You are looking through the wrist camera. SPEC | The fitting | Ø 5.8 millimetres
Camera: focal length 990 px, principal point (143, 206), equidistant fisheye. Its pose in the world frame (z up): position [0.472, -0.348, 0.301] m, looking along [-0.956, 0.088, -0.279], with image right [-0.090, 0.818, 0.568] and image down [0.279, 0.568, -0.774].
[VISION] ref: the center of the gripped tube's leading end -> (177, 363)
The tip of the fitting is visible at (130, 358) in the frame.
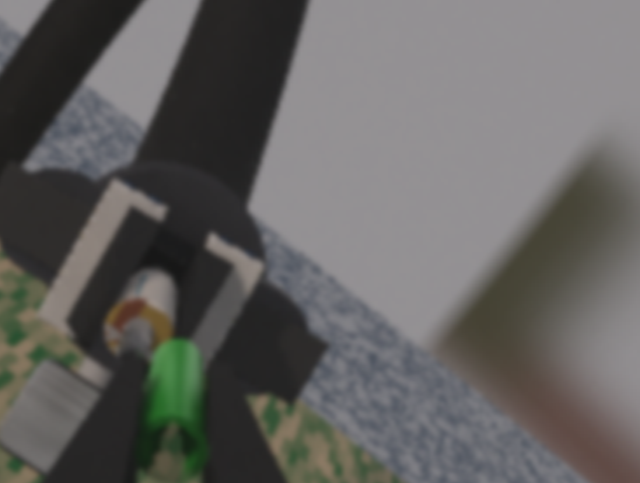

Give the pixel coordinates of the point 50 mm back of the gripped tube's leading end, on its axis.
(171, 445)
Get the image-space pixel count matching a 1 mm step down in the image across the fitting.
5.8
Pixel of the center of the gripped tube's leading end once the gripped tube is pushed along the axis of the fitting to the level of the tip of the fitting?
(177, 361)
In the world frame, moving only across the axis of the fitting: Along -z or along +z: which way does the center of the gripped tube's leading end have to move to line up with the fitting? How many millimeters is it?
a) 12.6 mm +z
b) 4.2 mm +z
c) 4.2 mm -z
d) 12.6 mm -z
c
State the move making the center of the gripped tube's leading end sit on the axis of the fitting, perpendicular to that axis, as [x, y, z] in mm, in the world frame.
[0.2, -6.8, -4.2]
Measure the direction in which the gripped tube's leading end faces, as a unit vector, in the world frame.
[-0.97, 0.11, -0.22]
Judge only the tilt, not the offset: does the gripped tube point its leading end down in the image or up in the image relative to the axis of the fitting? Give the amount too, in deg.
0.0°
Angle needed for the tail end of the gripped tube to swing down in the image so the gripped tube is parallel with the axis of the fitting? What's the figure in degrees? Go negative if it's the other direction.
0.0
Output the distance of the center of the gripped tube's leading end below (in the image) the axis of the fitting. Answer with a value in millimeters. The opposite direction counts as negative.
0.6
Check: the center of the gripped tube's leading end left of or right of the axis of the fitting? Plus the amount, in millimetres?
Right, 8.0 mm
